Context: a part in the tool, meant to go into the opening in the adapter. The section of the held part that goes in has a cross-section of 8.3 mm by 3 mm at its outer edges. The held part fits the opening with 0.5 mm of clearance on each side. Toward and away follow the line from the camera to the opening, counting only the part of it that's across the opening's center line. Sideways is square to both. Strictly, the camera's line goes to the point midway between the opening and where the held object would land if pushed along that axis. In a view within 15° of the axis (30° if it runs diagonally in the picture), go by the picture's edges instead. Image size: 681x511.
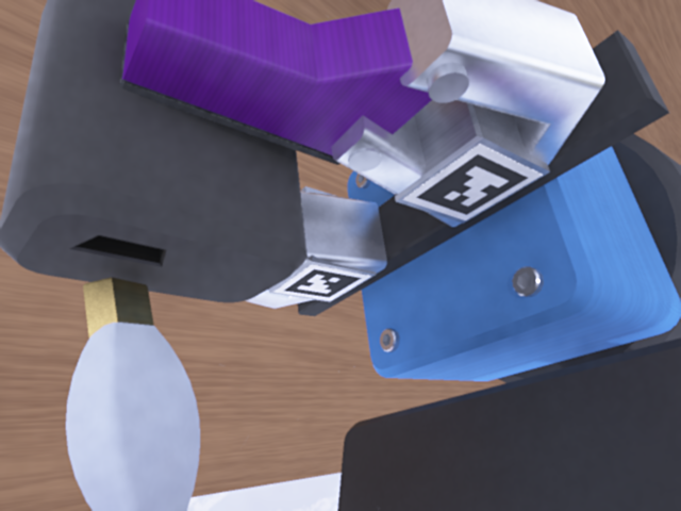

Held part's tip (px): x=119, y=284
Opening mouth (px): x=126, y=250
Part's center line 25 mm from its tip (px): x=151, y=505
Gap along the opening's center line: 1.8 mm
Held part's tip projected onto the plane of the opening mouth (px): x=120, y=271

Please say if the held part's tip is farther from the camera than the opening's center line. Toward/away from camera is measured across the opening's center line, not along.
Yes

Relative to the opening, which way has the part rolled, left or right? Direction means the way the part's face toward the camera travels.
Right

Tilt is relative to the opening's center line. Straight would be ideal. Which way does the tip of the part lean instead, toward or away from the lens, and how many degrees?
Toward the lens, 3°

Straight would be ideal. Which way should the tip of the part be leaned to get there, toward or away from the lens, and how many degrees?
Away from the lens, 3°

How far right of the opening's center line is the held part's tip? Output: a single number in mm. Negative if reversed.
-0.4

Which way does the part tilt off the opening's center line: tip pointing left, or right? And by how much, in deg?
Left, 11°

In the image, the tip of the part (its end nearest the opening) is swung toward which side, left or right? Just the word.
left
